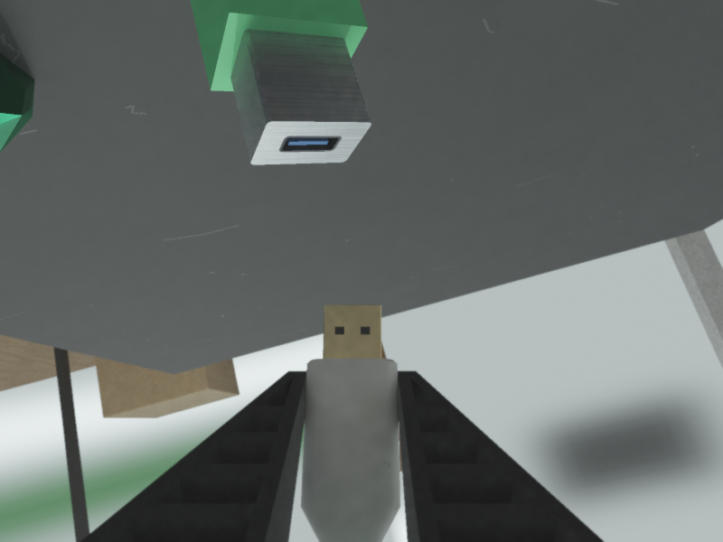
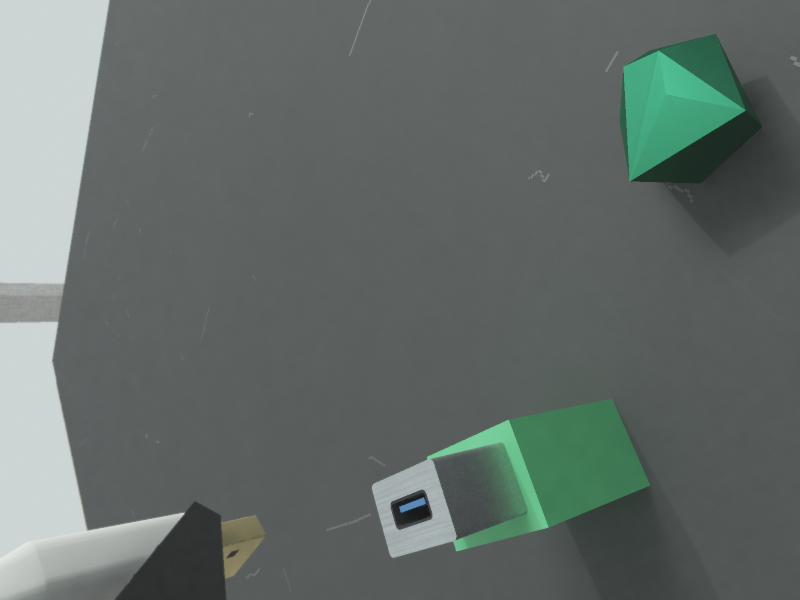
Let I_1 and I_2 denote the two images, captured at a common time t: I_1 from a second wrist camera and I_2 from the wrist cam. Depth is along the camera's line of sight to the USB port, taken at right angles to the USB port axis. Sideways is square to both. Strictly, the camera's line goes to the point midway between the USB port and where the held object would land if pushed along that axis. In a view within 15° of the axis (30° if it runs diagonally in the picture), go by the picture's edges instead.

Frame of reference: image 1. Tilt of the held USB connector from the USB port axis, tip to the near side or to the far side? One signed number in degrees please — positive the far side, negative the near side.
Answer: 8

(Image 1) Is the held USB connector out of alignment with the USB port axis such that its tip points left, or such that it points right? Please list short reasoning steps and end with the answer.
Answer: Tip at (352, 307)
30 mm back along its center line: (351, 456)
If it were straight, that would be at (392, 450)
The difference has a component of 39.9 px left
At about 5.12 px/mm, that's 39.9 / 5.12 = 7.8 mm
Its tail end leans asin(7.8 / 30) = 15° that way, so its tip points right
=> right

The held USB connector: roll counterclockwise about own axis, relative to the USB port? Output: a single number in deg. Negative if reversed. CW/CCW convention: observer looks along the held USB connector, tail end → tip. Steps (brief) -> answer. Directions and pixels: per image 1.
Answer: Across its tip, its midline runs from (324, 307) to (380, 307)
Matched to the USB port, that would run from (326, 304) to (378, 311)
So it's rolled about 24° counterclockwise
=> 24

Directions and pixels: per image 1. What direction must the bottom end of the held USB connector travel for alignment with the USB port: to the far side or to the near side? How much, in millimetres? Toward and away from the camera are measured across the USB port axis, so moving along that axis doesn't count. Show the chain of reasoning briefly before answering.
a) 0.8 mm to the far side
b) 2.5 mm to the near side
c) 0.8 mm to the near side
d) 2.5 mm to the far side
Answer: Image 1: tip at (352, 307), USB port at (310, 143)
Image 2: tip at (245, 545), USB port at (410, 510)
Let g be the gap along the axis, d the offset away from image 1's camera, and s the offset to the right in image 1
s ≈ -0.6 mm
In image 1 it looks 35.1 mm out along the axis: 0.87 g + 0.49 d = 35.1
In image 2 it looks -2.5 mm across the axis (down is positive): -0.88 d + 0.47 s = -2.5
Solving: g = 38.9 mm, d = 2.5 mm
=> b
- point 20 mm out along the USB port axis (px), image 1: (332, 222)
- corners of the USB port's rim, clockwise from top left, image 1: (287, 137), (339, 137), (331, 149), (281, 150)
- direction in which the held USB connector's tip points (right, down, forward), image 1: [0.00, -0.92, 0.39]
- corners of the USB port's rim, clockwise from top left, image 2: (391, 504), (423, 491), (431, 516), (398, 527)
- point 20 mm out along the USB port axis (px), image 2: (336, 532)
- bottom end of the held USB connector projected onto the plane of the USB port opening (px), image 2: (405, 499)
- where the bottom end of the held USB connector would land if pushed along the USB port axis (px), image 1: (309, 149)
